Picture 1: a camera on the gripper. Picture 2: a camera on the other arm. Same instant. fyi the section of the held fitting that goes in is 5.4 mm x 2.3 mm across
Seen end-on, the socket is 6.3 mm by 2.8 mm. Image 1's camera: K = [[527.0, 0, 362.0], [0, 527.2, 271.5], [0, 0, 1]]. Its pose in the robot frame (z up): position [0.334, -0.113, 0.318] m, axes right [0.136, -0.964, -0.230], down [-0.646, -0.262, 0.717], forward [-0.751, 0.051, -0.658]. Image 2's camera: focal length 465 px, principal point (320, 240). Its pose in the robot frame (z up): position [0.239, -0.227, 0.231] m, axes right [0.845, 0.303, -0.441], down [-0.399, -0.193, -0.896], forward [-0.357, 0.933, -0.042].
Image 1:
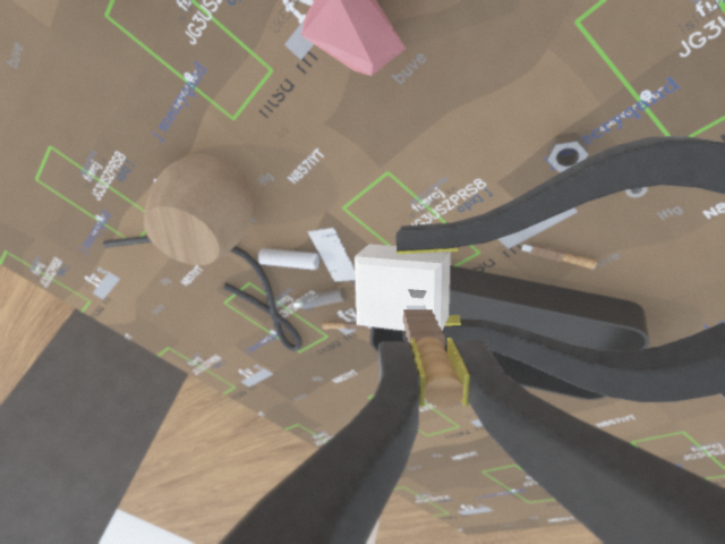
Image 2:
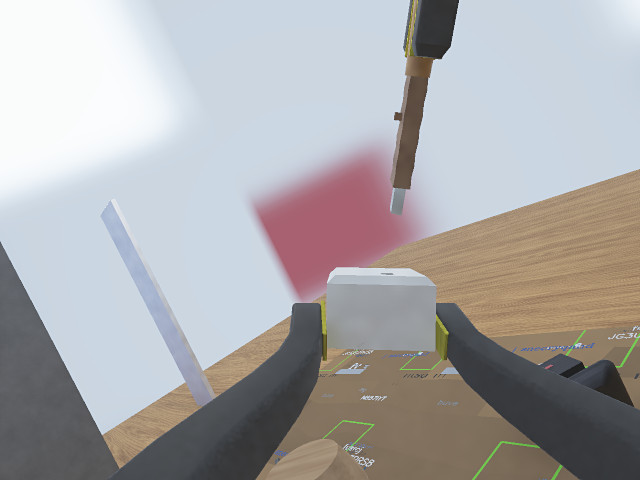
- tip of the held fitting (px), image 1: (415, 308)
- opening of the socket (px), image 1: (417, 293)
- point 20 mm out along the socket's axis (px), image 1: (399, 320)
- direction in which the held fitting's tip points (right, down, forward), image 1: [-0.01, -0.24, 0.97]
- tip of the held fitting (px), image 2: (395, 211)
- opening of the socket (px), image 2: (387, 273)
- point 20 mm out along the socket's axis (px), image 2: (388, 187)
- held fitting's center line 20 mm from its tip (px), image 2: (410, 121)
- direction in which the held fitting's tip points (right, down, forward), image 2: [-0.10, 0.93, 0.35]
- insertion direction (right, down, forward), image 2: [-0.02, 1.00, 0.01]
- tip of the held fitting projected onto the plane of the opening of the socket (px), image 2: (394, 275)
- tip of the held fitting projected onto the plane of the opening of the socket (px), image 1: (426, 291)

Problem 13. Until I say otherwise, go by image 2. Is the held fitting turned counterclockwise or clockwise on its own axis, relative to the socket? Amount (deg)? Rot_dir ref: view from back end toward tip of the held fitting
0°

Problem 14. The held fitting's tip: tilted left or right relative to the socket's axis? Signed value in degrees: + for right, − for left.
-8

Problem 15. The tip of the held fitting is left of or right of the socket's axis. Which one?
right

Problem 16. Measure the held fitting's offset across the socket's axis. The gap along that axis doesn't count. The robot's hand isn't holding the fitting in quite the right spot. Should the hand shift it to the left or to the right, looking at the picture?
It should shift it to the left.

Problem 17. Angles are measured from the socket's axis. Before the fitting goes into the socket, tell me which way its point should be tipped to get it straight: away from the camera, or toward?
Toward

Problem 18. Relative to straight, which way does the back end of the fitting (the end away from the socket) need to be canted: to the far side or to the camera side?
Far side

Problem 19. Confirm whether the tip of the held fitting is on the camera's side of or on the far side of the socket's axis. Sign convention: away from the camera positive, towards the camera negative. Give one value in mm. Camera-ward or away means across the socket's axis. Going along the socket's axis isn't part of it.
-2.8

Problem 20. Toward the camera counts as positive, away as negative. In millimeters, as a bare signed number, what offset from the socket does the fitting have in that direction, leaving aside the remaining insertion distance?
2.8

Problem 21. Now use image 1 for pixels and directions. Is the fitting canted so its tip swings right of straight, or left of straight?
Left
